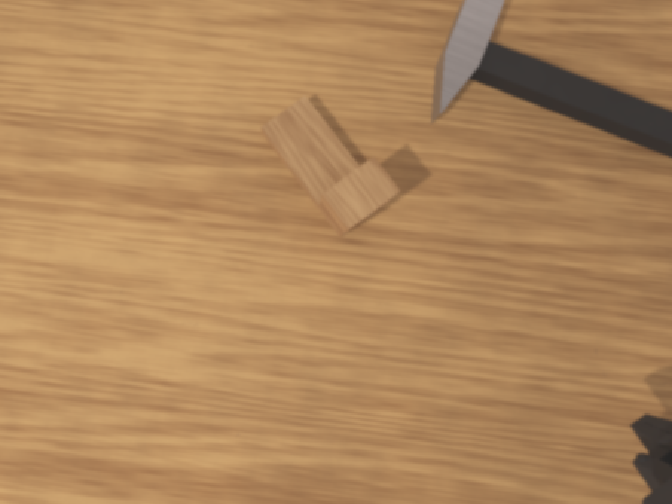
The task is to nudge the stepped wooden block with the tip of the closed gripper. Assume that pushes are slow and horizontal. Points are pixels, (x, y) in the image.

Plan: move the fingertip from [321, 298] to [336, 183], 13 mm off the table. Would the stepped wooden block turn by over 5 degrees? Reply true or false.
true
